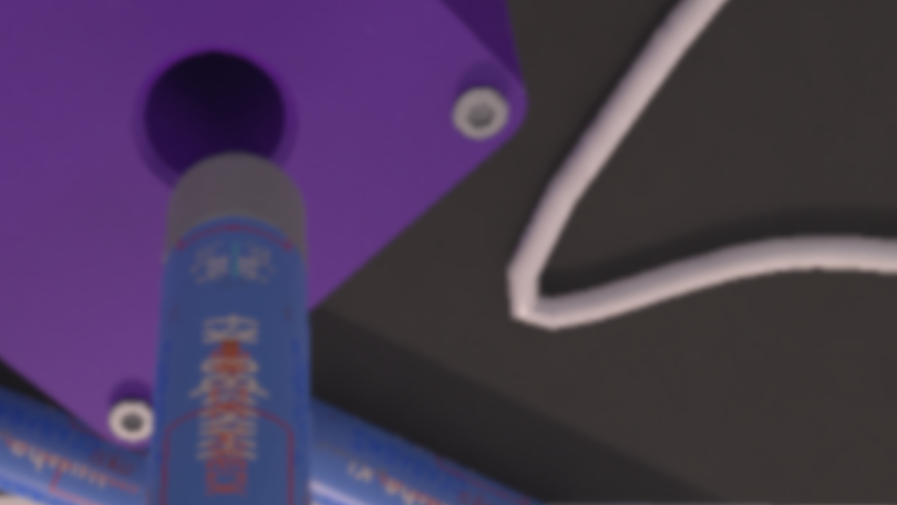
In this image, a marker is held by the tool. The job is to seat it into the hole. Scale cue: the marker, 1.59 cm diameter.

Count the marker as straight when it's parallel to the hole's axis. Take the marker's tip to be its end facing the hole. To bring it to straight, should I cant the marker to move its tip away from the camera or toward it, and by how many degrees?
Tip toward the camera, 2°

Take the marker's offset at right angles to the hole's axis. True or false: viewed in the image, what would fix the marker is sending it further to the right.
False

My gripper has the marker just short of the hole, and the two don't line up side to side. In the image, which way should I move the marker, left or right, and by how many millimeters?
Left, 2 mm

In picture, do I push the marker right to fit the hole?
No
